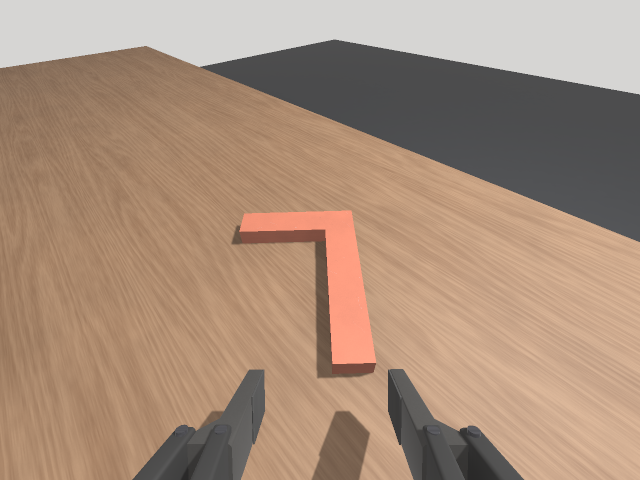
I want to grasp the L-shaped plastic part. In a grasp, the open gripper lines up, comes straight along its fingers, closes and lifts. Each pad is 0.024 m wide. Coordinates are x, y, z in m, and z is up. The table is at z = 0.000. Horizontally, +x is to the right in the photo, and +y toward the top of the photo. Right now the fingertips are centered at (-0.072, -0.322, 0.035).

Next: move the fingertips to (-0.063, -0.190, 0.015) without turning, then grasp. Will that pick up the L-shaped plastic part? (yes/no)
yes
